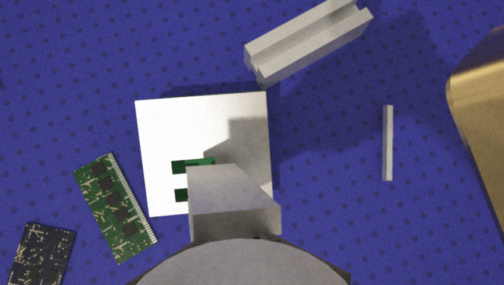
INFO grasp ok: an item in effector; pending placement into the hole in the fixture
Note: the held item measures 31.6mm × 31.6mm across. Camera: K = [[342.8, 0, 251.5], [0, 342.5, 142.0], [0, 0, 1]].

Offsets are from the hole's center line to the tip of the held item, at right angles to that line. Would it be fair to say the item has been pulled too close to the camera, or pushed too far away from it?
pulled

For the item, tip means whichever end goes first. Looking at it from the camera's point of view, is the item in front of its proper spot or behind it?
front

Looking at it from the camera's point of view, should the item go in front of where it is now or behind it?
behind

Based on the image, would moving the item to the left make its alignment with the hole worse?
No

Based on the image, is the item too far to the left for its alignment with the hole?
No

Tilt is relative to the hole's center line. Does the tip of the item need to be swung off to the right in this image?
Yes.

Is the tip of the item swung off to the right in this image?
No.

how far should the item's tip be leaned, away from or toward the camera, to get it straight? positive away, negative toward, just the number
-6°

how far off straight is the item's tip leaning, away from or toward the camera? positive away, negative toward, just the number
+6°

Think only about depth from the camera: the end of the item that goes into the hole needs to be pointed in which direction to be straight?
Toward the camera

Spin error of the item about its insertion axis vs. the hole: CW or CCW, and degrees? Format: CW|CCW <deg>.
CW 3
